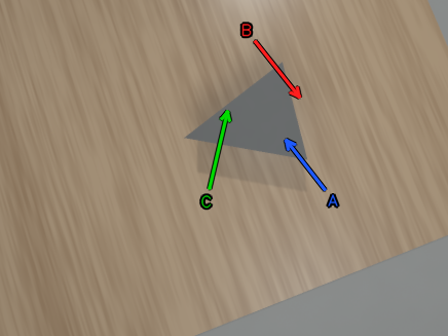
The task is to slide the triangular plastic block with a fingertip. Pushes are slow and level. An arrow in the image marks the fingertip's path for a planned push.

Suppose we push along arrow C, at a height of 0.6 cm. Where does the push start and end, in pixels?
From [209, 188] to [227, 111]

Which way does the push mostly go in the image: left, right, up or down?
up

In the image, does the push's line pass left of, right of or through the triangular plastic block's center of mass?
Left of it

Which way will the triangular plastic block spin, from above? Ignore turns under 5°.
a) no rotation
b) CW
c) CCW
b
